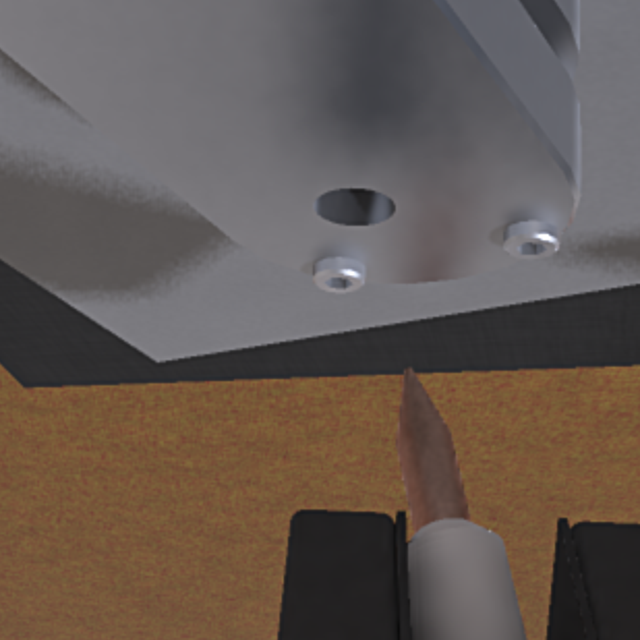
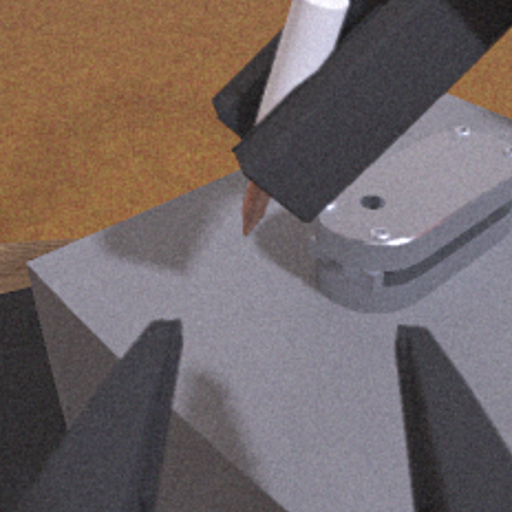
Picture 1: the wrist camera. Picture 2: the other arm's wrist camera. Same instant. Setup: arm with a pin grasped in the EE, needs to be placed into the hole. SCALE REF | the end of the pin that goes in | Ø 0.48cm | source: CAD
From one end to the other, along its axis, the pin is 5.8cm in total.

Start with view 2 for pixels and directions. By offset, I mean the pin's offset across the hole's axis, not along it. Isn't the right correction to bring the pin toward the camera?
No
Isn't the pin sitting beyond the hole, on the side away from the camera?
No
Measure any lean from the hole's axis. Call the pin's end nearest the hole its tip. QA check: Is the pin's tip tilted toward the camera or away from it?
The tip is tilted 7° away from the camera.
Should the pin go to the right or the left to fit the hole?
It should go to the right.
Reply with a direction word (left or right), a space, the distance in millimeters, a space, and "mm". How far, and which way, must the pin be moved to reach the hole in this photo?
right 26.7 mm
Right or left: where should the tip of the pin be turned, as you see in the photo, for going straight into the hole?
right
